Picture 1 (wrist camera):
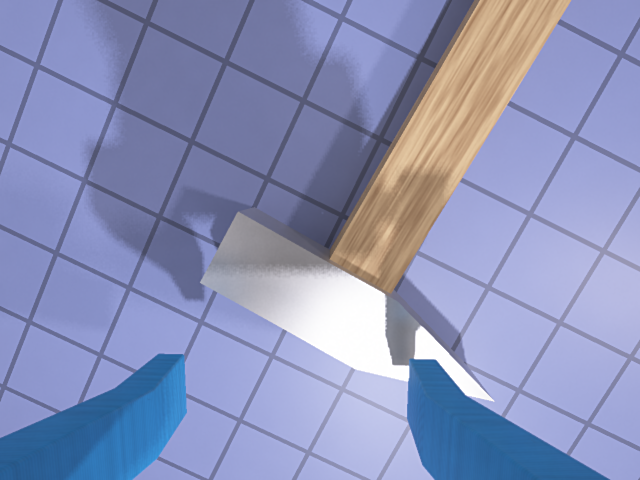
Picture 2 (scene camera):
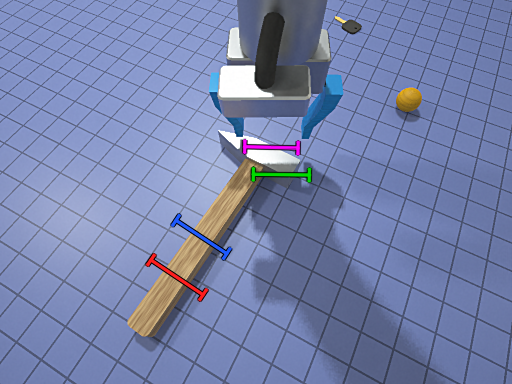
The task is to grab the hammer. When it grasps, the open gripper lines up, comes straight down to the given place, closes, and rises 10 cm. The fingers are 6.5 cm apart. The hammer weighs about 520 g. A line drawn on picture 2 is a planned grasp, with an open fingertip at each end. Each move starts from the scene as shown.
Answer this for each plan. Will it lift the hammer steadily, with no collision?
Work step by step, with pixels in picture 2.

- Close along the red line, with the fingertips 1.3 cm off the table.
Open fingertips: [150, 259] and [203, 294]
Way in: clear.
The fingers overlap it by 0.7 cm from their tips.
Width at the pads: 2.3 cm
Once gripped, the pads press on it head-on.
Weight: about 520 g
Center of mass: [256, 167], 14.9 cm horizontally from the middle of where it's gripped
That's more twist than the pads can resist.
Answer: No

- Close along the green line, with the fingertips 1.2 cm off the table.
Open fingertips: [253, 174] and [309, 175]
Way in: a finger hits the hammer at [246, 177].
Answer: No
